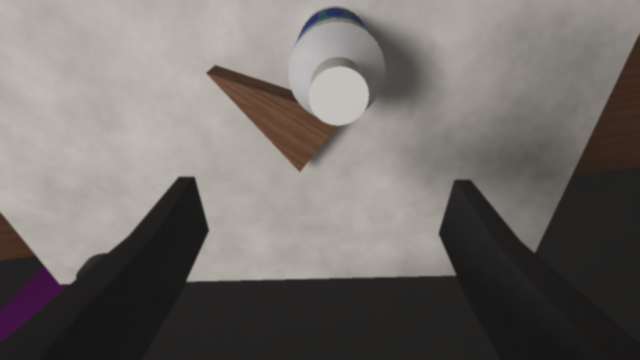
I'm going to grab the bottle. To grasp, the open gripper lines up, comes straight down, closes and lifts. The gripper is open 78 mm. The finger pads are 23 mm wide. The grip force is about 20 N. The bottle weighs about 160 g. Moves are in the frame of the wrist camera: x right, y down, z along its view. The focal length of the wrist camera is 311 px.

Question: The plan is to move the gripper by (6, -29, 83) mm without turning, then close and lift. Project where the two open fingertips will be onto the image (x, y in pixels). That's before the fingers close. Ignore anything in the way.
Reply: (266, 145) and (399, 146)

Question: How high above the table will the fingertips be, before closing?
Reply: 101 mm

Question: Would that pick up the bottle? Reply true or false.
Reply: false

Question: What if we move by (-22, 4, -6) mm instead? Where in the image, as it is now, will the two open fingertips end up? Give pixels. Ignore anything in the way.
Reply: (121, 221) and (378, 225)

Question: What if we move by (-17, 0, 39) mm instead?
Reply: (198, 198) and (372, 200)

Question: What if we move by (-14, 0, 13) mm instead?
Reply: (178, 202) and (393, 205)

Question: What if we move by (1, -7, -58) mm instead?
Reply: (48, 191) and (623, 198)
